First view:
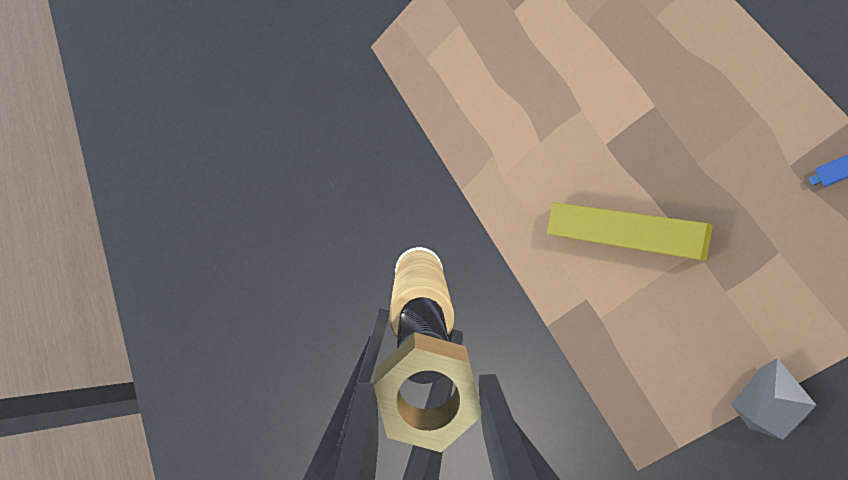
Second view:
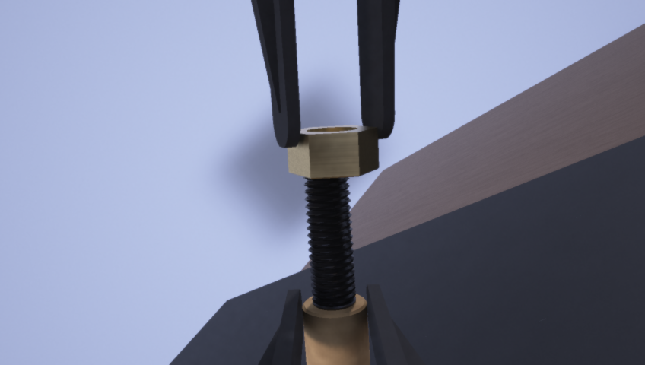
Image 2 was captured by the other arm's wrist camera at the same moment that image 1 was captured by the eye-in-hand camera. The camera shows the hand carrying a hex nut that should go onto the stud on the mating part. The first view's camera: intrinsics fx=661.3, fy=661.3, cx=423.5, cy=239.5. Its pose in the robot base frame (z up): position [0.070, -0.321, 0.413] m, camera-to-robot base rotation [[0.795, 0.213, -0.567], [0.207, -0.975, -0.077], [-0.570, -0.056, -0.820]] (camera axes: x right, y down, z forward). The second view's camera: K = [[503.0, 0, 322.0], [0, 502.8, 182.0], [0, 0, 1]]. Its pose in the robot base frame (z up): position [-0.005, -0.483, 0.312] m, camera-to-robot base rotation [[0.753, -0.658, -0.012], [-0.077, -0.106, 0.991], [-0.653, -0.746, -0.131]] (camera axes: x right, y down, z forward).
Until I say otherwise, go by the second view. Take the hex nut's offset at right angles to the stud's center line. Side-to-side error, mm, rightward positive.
2.0 mm
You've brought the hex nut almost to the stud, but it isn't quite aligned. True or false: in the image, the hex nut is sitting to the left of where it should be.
False
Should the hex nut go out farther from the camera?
Yes
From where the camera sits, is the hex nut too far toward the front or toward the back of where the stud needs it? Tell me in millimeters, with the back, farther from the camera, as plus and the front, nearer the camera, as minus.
-4.5 mm
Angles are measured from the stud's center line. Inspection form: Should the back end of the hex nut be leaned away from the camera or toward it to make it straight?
The back end should be leaned 2° away from the camera.
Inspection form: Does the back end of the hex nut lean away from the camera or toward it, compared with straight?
The back end leans 2° toward the camera.
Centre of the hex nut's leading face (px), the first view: x=426, y=381
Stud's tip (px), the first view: x=424, y=357
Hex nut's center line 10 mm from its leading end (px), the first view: x=428, y=400
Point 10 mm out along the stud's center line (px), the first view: x=424, y=373
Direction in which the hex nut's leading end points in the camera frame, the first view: [-0.02, -0.16, 0.99]
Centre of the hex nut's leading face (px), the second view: x=333, y=171
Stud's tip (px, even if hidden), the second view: x=326, y=171
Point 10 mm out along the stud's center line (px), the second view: x=323, y=132
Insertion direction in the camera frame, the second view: [0.06, 0.99, 0.15]
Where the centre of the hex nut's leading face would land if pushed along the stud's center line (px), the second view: x=334, y=173
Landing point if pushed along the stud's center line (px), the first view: x=426, y=380
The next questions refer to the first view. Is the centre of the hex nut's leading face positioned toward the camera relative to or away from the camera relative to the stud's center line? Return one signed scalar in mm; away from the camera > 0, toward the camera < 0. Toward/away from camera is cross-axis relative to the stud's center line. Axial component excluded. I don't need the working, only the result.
4.9
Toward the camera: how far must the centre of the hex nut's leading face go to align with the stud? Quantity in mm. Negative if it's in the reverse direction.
4.9
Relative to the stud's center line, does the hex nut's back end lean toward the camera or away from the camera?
Away
